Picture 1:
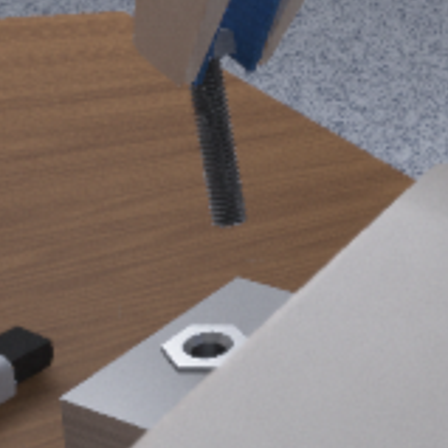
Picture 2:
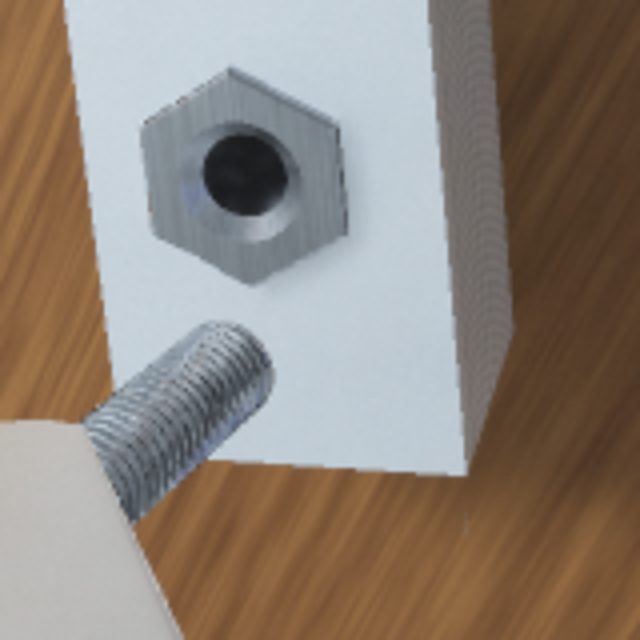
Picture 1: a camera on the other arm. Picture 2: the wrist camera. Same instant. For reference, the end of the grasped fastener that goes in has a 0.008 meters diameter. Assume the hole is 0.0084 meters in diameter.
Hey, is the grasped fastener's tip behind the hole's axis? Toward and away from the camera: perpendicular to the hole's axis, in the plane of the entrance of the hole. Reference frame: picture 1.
No
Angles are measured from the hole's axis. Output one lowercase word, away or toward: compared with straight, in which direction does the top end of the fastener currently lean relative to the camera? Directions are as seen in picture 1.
away
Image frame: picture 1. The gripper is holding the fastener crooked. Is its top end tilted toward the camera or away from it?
away
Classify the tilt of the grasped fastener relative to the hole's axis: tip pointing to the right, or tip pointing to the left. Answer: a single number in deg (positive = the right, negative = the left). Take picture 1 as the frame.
7
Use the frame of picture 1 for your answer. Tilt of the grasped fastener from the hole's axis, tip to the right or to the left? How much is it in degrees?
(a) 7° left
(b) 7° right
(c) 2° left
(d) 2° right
b
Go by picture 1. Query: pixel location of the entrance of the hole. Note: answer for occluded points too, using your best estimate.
[207, 344]
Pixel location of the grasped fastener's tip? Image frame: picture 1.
[229, 222]
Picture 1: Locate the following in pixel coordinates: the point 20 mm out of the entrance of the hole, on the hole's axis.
[205, 273]
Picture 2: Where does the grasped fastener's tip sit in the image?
[229, 365]
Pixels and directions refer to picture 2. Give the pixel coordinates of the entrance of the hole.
[239, 182]
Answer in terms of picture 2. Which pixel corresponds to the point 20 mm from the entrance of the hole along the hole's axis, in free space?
[179, 261]
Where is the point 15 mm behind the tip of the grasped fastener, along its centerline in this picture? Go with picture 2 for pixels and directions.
[136, 446]
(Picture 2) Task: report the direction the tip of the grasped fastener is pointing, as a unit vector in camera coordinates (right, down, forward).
[0.56, -0.25, 0.79]
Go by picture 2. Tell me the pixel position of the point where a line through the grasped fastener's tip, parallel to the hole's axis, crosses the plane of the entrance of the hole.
[331, 201]
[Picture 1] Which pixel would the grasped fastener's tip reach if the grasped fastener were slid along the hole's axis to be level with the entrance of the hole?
[233, 358]
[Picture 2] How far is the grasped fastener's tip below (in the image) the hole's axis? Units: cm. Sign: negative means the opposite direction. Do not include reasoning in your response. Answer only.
0.06
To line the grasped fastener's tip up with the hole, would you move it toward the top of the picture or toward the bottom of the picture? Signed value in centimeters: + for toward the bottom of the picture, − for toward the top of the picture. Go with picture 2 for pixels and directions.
-0.06
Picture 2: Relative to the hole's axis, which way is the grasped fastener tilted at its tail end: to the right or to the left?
Left
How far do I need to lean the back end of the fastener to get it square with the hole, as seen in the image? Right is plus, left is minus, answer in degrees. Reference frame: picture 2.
11°
